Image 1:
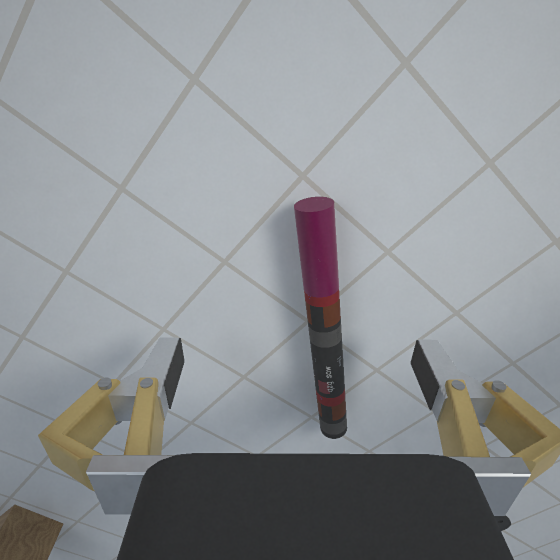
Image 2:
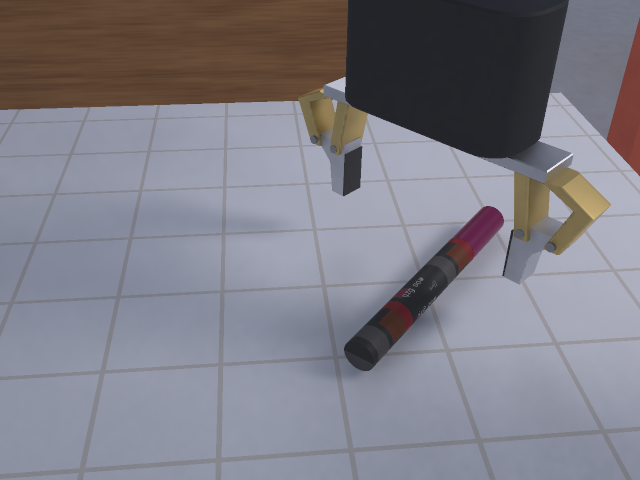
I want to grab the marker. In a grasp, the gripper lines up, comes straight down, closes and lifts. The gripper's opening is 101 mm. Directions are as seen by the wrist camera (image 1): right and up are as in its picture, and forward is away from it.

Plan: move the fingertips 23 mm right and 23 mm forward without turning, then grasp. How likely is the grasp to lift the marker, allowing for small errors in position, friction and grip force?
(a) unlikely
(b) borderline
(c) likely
b
